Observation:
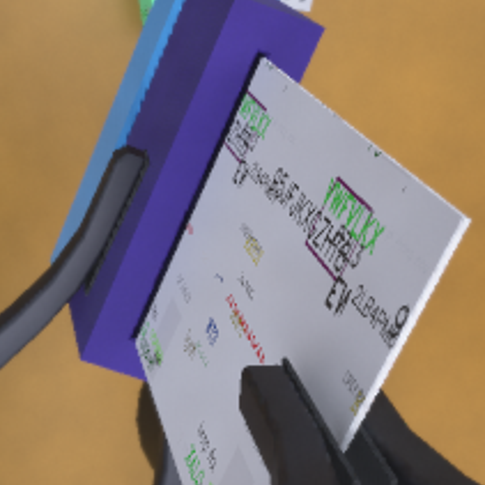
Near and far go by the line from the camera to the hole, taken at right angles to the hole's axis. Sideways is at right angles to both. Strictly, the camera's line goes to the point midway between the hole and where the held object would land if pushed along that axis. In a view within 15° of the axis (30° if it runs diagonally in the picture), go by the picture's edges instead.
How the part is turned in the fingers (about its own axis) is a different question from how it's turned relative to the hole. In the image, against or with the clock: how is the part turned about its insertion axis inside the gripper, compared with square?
with the clock

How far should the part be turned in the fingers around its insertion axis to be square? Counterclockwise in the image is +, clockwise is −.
21°
